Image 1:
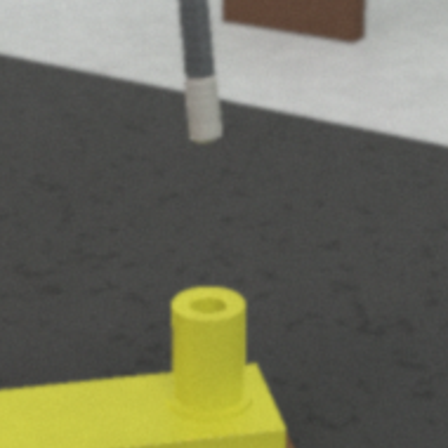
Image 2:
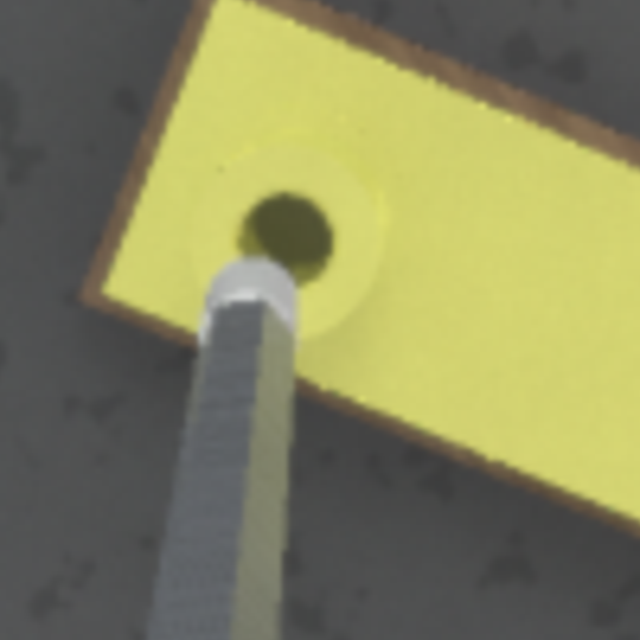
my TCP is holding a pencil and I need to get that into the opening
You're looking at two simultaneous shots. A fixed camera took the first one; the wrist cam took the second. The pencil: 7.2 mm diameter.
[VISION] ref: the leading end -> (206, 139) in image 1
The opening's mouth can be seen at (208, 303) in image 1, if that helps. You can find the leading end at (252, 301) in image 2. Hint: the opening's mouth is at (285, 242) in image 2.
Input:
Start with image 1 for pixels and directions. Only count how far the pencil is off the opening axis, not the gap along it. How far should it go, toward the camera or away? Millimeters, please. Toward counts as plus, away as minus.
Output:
+1 mm
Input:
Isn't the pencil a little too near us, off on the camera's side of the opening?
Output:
No
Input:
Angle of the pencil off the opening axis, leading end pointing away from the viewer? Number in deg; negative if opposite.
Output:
-4
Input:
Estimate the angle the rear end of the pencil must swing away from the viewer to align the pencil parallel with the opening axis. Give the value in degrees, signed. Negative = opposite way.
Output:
-4
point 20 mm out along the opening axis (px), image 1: (207, 225)
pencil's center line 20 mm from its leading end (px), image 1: (197, 51)
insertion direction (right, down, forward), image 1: [0.02, 0.93, 0.36]
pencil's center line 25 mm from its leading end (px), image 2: (243, 375)
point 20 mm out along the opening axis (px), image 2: (273, 263)
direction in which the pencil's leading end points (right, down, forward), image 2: [0.00, -0.39, 0.92]
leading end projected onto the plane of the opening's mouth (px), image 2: (279, 253)
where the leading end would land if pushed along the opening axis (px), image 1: (208, 301)
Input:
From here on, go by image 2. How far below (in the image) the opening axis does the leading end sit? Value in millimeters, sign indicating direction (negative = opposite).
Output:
+1
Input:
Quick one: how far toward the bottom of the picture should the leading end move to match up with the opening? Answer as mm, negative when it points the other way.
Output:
-1
